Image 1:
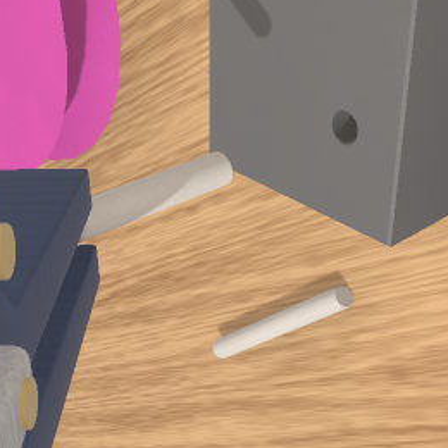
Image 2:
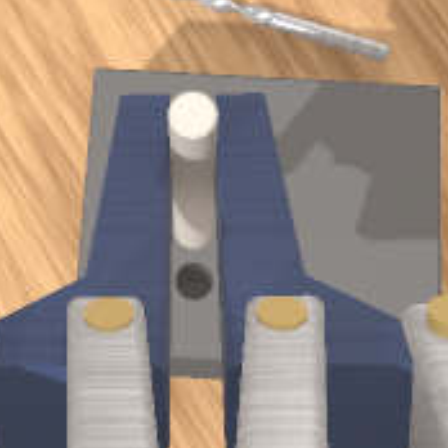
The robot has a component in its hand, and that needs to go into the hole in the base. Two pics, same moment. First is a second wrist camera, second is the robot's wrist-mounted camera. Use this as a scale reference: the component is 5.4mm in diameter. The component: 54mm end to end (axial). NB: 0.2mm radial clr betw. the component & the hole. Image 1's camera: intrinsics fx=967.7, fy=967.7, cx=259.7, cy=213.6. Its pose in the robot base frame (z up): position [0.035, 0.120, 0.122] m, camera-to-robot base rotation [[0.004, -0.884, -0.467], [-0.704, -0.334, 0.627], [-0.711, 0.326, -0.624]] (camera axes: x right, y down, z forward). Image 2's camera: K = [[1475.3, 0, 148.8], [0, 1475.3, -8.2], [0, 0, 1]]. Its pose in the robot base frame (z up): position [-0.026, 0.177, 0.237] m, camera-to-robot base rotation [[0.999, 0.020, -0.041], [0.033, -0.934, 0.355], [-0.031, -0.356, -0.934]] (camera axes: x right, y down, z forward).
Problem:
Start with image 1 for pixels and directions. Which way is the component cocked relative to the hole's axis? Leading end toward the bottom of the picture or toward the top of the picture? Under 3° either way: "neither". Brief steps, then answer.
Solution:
Leading end at [222, 167]
20 mm back along its center line: [115, 208]
If it were straight, that would be at [117, 209]
The difference has a component of 2.4 px toward the top of the picture
At about 7.14 px/mm, that's 2.4 / 7.14 = 0.3 mm
Its rear end leans asin(0.3 / 20) = 1° that way, so its leading end points toward the bottom of the picture
=> neither
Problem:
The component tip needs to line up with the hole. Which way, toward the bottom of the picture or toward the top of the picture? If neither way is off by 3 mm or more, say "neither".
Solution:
neither
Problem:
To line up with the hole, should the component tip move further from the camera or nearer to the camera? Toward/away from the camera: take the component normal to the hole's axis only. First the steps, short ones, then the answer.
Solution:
Leading end at [222, 167], hole at [343, 127]
Gap along the axis ≈ 25.1 mm
Pushed straight in, it lands at [331, 123]
Its miss has a component of 9.8 px further from the camera
Scale that way ≈ 4.22 px/mm
Offset = 9.8 / 4.22 = 2.3 mm
=> Nearer
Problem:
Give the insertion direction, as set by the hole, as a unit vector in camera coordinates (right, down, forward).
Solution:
[0.71, -0.33, 0.62]
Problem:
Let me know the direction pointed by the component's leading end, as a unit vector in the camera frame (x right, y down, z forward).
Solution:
[0.73, -0.31, 0.61]
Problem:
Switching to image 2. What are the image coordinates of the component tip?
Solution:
[193, 230]
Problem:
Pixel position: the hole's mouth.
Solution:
[194, 280]
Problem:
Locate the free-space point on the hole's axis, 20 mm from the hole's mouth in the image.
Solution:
[194, 256]
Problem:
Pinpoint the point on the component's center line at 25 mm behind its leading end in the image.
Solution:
[193, 184]
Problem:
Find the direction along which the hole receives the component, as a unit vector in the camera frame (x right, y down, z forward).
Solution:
[0.03, 0.36, 0.93]
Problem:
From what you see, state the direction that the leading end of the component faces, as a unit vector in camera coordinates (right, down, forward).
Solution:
[0.03, 0.38, 0.92]
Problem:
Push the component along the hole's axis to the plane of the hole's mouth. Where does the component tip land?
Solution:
[193, 263]
